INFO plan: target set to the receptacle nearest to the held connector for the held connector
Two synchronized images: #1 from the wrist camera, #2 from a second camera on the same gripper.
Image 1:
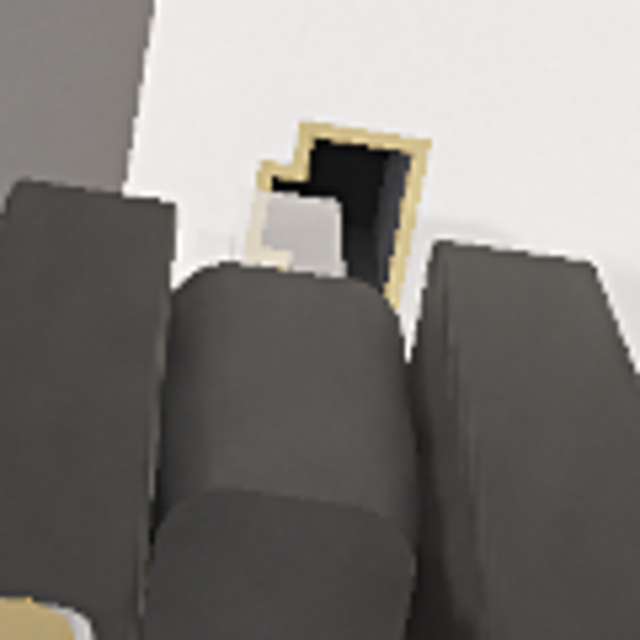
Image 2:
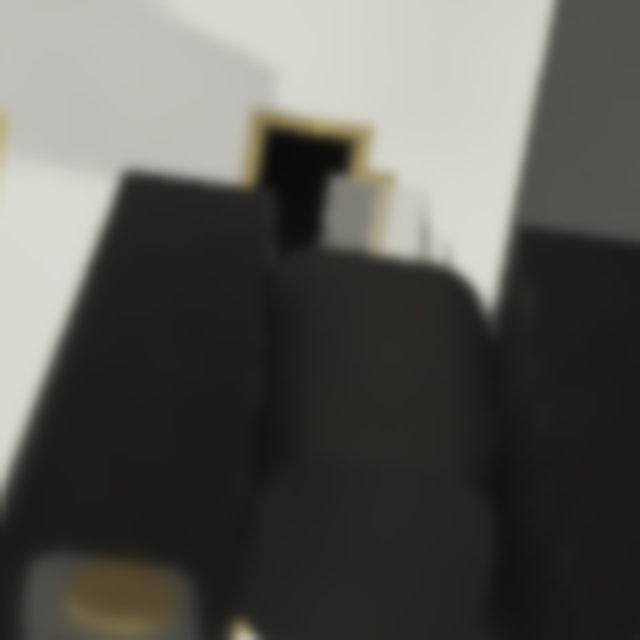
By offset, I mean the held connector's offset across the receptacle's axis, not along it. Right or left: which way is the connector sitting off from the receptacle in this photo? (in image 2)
right

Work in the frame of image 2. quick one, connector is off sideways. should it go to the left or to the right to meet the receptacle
to the left

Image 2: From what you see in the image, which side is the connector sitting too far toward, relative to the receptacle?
The right
